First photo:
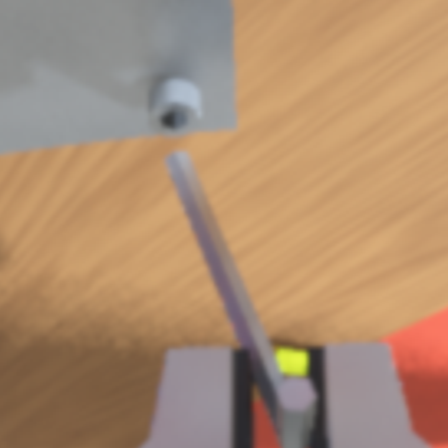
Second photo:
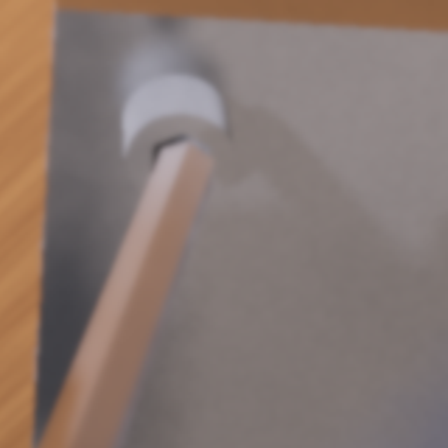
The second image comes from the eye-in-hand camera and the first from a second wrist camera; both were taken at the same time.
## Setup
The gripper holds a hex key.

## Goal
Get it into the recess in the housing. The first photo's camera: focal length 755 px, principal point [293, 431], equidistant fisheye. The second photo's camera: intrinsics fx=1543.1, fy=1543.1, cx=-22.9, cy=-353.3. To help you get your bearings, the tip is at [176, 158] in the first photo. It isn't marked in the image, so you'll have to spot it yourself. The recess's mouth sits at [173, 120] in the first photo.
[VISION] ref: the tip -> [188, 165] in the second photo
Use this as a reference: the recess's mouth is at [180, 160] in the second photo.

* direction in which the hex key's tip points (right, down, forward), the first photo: [-0.37, -0.89, 0.27]
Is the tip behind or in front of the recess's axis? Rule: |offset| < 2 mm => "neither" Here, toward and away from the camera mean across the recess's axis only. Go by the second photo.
in front
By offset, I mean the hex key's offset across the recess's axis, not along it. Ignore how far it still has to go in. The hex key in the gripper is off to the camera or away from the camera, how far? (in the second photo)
To the camera, 3.5 mm.
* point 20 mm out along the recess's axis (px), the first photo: [175, 217]
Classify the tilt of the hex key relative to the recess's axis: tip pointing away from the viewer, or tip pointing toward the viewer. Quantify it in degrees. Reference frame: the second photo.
3° away
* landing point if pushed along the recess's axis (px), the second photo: [183, 123]
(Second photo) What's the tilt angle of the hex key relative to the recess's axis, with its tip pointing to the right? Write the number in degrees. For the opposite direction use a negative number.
16
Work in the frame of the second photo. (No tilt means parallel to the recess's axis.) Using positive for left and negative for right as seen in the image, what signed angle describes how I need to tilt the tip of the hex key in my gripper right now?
16°
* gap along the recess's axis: 5.4 mm
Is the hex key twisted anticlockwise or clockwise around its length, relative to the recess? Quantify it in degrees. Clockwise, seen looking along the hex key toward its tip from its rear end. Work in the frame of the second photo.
2° anticlockwise
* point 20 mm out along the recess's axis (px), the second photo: [199, 342]
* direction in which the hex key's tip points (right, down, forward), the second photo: [0.34, -0.27, 0.90]
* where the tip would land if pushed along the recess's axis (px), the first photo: [175, 133]
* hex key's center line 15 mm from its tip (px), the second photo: [139, 293]
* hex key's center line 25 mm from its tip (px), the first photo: [226, 278]
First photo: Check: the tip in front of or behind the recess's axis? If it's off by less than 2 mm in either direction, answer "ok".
behind
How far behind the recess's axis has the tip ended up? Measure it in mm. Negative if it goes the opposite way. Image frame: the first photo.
3.5
